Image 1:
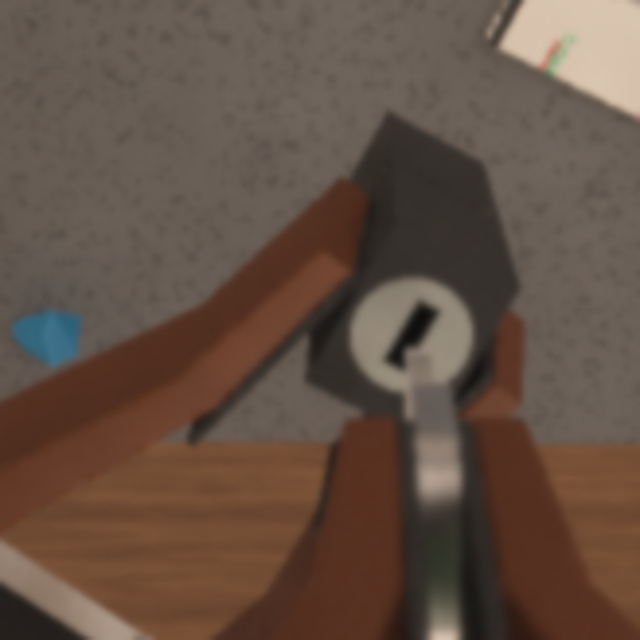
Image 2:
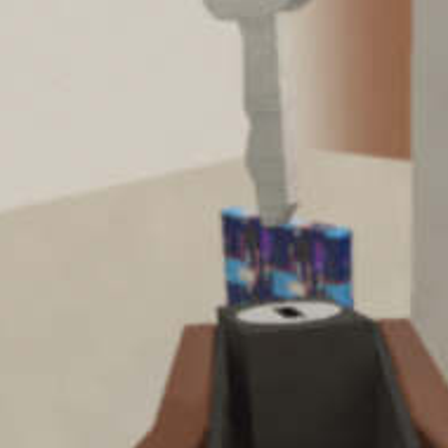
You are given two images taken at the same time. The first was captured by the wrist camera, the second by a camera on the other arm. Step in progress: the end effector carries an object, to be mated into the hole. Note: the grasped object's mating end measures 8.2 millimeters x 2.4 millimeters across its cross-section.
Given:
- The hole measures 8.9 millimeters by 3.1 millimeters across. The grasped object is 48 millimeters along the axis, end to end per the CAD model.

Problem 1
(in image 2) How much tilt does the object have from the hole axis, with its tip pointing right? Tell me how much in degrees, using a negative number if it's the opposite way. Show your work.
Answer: Tip at [275, 224]
20 mm back along its center line: [264, 74]
If it were straight, that would be at [264, 74]
The difference has a component of 0.3 px right
At about 7.57 px/mm, that's 0.3 / 7.57 = 0.0 mm
Its rear end leans asin(0.0 / 20) = 0° that way
=> 0

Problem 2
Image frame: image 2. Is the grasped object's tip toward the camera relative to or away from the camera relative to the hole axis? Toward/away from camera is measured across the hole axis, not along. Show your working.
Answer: Image 2: tip at [275, 224], hole at [289, 312]
Image 1: tip at [416, 359], hole at [411, 336]
Let g be the gap along the axis, d the offset away from image 2's camera, and s the offset to the right in image 2
s ≈ -1.0 mm
In image 2 it looks 12.0 mm out along the axis: 0.98 g + 0.18 d = 12.0
In image 1 it looks 0.3 mm across the axis (right is positive): 0.73 d + 0.68 s = 0.3
Solving: g = 12.0 mm, d = 1.3 mm
=> away

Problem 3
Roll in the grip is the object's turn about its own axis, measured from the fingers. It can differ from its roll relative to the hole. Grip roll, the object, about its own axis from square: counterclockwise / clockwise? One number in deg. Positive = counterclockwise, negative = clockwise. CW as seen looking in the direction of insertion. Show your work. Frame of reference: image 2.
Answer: Across its tip, its midline runs from [268, 225] to [281, 224]
Square in the fingers, that would run from [268, 225] to [281, 224]
So it's rolled about 0°
=> 0

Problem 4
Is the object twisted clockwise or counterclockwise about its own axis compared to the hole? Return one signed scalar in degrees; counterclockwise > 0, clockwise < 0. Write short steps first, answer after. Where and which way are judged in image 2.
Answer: Across its tip, its midline runs from [268, 225] to [281, 224]
Matched to the hole, that would run from [266, 225] to [283, 224]
So it's rolled about 29° counterclockwise
=> 29
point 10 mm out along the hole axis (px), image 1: [414, 367]
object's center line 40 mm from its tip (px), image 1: [433, 530]
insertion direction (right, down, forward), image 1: [0.01, -0.39, 0.92]
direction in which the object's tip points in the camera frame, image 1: [0.01, -0.39, 0.92]
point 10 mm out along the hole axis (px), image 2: [284, 239]
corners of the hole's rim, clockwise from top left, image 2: [270, 308], [292, 306], [308, 316], [285, 319]
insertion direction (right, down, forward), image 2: [0.08, 0.98, 0.18]
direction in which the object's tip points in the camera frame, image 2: [0.07, 0.98, 0.17]
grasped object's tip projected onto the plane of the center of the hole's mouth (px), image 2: [281, 311]
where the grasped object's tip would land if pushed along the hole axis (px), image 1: [412, 322]

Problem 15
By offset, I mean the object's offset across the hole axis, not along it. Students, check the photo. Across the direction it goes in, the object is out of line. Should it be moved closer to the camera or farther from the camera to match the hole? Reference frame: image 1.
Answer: Farther

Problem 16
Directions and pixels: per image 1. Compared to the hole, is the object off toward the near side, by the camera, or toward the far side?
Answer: Toward the near side, 1.7 mm.
